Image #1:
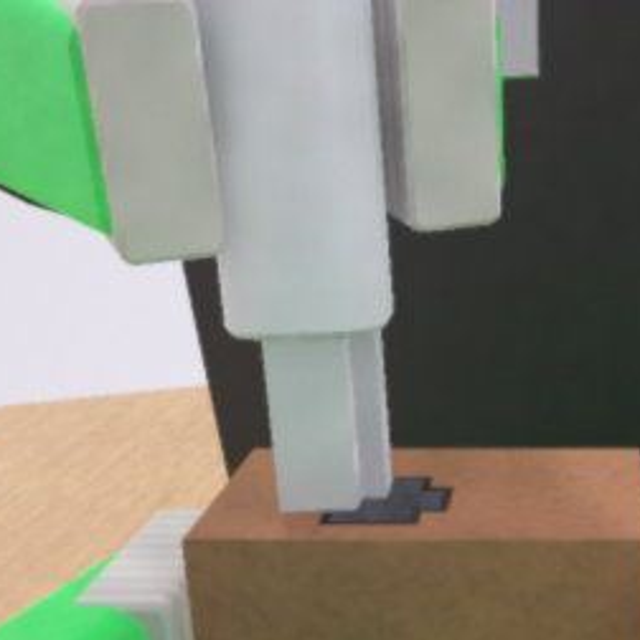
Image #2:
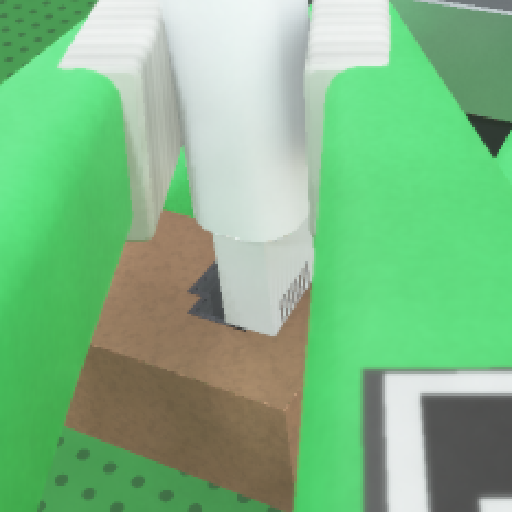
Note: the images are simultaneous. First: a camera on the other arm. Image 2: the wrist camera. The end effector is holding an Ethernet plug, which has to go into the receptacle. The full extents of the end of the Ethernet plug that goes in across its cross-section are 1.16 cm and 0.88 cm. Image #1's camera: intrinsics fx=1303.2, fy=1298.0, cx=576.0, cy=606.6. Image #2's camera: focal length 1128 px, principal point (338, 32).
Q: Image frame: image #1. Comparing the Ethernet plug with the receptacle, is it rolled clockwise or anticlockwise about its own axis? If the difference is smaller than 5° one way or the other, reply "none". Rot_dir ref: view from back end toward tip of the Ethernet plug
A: none
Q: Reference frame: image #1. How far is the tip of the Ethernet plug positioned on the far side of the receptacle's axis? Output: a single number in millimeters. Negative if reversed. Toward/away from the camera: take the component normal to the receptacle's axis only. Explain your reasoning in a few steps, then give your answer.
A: Image #1: tip at (328, 493), receptacle at (378, 499)
Image #2: tip at (272, 299), receptacle at (244, 288)
Let g be the gap along the axis, d the offset away from image #1's camera, and s the offset to the right in image #1
s ≈ -4.4 mm
In image #1 it looks 0.8 mm out along the axis: 0.95 g + 0.32 d + 0.01 s = 0.8
In image #2 it looks -1.9 mm out along the axis: 0.77 g - 0.57 d + 0.28 s = -1.9
Solving: g = 0.3 mm, d = 1.6 mm
Final answer: 1.6
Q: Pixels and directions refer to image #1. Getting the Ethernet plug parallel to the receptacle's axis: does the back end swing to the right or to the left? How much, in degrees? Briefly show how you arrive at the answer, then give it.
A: Tip at (328, 493)
30 mm back along its center line: (294, 138)
If it were straight, that would be at (300, 138)
The difference has a component of 5.4 px to the left
At about 12.65 px/mm, that's 5.4 / 12.65 = 0.4 mm
Its back end leans asin(0.4 / 30) = 1° that way, so its tip points to the right
Final answer: 1° right
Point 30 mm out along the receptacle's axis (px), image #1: (355, 143)
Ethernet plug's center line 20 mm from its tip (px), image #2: (256, 167)
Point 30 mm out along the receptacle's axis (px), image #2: (215, 82)
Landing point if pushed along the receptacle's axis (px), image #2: (272, 301)
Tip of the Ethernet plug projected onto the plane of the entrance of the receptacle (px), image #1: (328, 496)
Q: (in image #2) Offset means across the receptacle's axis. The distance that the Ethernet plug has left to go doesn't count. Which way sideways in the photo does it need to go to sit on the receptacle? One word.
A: left
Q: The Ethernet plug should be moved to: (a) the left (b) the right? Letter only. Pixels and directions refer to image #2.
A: a
